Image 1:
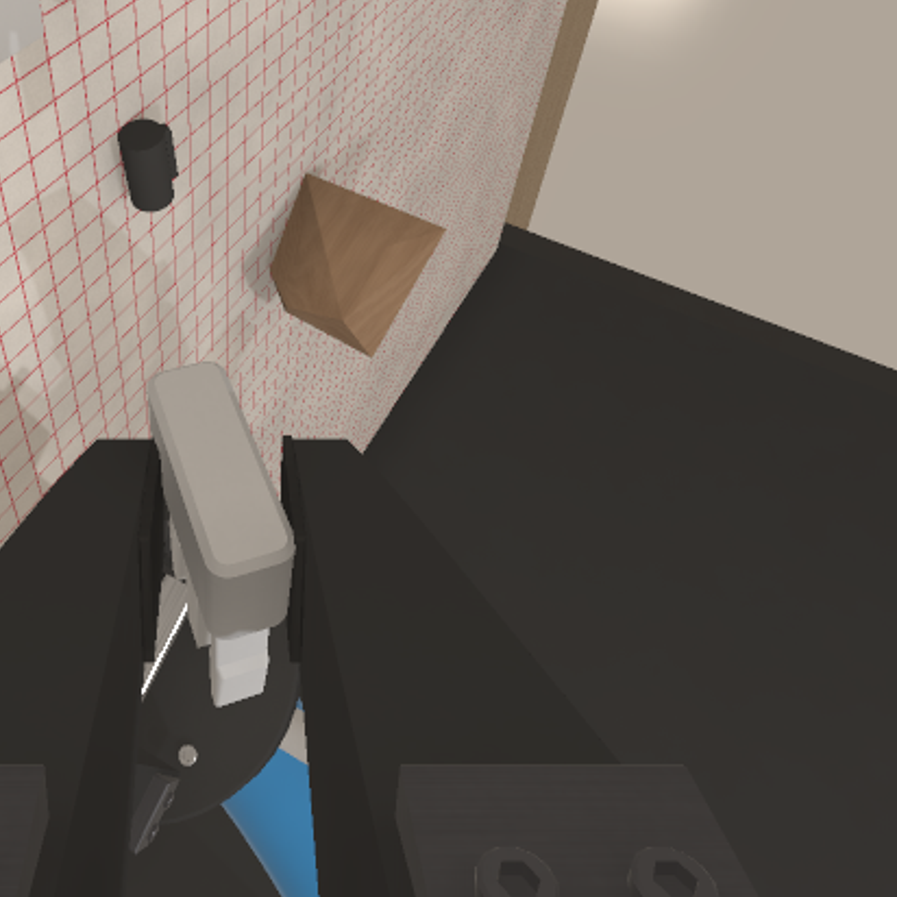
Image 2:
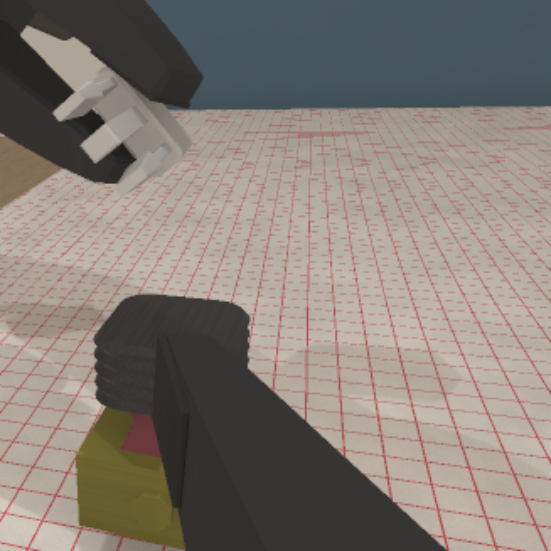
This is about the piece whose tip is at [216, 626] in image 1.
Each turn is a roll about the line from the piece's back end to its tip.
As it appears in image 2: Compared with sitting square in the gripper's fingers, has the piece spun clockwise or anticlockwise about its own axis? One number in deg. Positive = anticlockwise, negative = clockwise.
-18
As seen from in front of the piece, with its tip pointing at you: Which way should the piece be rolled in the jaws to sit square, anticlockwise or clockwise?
Anticlockwise
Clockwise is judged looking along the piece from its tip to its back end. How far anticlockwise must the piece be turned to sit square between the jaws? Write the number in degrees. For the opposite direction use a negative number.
18
